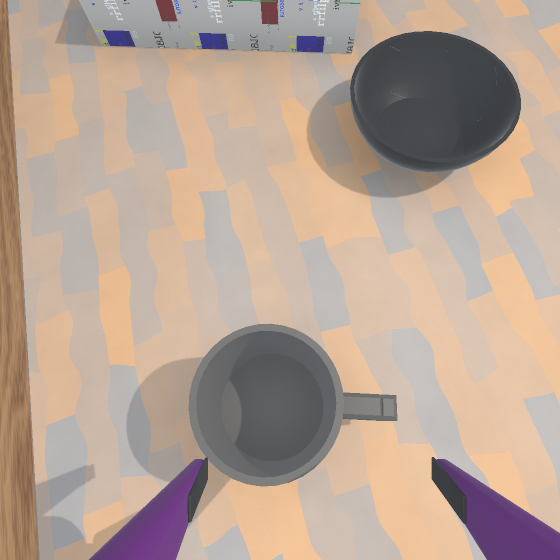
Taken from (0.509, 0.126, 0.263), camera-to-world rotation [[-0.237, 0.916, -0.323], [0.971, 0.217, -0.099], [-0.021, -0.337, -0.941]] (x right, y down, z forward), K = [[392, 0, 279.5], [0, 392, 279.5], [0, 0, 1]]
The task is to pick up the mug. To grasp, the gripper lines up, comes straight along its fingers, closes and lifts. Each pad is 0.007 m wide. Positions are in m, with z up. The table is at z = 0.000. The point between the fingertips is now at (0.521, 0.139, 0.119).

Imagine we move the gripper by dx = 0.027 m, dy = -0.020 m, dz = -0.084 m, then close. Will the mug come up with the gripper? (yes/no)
no

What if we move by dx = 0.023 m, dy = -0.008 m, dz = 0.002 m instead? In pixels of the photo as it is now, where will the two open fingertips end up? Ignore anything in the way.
(160, 542) and (399, 542)

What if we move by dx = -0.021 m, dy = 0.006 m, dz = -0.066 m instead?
(256, 412) and (402, 412)

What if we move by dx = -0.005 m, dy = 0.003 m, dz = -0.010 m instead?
(226, 452) and (432, 452)

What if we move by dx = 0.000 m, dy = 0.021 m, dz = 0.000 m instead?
(268, 484) and (495, 485)

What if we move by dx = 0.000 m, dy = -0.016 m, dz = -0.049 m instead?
(195, 446) and (358, 446)

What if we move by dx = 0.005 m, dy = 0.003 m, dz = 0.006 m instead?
(209, 490) and (447, 491)

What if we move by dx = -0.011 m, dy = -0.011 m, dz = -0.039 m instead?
(208, 423) and (377, 423)

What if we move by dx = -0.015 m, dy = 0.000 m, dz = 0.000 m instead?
(220, 422) and (436, 421)
